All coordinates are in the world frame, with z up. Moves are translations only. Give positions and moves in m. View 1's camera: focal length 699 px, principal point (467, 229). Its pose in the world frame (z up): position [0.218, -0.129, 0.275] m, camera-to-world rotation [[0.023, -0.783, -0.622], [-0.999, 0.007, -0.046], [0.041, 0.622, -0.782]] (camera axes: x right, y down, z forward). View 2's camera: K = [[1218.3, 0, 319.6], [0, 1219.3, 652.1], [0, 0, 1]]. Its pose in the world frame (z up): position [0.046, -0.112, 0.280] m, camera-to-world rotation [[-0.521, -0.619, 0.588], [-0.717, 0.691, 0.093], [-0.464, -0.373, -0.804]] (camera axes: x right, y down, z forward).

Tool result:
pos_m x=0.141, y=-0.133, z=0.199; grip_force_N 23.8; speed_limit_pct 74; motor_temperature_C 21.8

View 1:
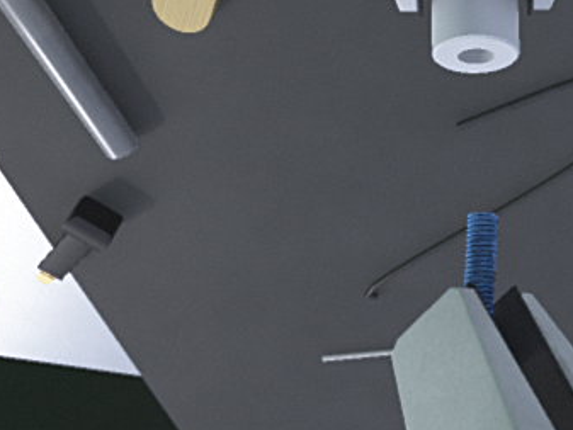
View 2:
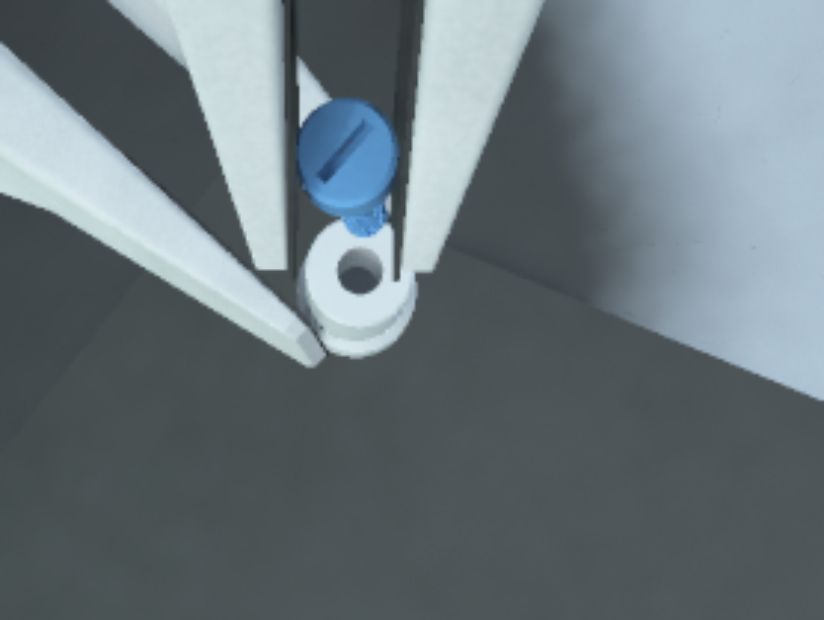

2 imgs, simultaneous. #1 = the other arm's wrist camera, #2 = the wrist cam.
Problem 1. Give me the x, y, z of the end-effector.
x=0.141, y=-0.133, z=0.199

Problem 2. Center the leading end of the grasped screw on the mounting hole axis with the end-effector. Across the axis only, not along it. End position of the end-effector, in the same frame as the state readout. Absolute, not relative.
x=0.140, y=-0.132, z=0.198

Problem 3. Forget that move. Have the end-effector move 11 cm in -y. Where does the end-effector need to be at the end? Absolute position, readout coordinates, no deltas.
x=0.141, y=-0.243, z=0.199
